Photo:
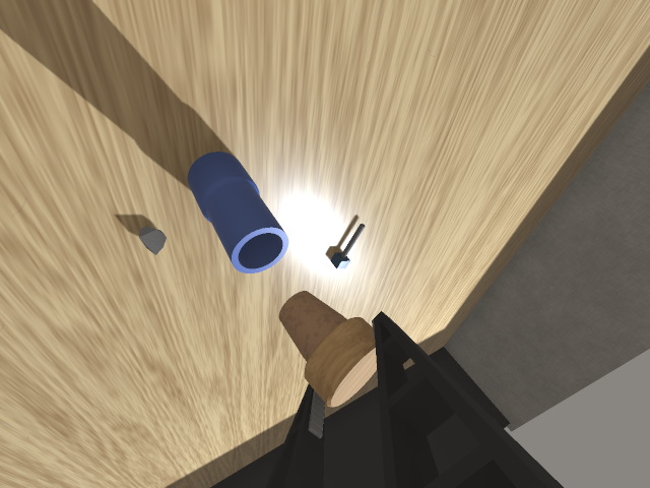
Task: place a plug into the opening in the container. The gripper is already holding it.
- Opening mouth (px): (261, 251)
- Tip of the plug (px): (295, 306)
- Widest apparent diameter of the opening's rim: 48 px
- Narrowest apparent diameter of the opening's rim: 31 px
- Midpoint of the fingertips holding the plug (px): (348, 351)
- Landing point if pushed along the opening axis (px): (262, 251)
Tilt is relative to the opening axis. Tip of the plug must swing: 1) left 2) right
2
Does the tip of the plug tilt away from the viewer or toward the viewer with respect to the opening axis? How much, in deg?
0 degrees
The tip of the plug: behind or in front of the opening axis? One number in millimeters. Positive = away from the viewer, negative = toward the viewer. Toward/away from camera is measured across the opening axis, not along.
0.4
